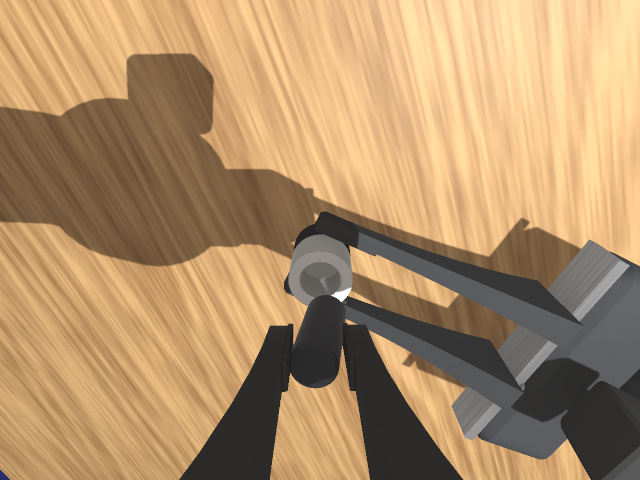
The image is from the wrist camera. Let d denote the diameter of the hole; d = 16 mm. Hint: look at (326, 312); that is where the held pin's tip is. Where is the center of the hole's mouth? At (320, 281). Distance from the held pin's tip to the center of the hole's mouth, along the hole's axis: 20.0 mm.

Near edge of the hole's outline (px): (320, 263)
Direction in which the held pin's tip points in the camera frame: [0.12, -0.23, 0.97]
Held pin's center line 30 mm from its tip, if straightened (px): (325, 371)
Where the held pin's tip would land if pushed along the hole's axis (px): (327, 284)
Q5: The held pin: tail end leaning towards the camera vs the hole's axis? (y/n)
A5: Yes
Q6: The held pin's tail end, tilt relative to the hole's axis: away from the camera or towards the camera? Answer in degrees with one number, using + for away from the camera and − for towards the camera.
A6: -10
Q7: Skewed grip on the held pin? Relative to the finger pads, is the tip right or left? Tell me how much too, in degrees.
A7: Right, 7 degrees
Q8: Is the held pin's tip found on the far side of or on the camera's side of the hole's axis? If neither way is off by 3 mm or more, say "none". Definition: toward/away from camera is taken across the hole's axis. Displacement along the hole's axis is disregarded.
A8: none
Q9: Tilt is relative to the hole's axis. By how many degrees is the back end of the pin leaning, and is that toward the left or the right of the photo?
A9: 5°, toward the left.
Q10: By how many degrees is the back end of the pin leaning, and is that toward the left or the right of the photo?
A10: 5°, toward the left.
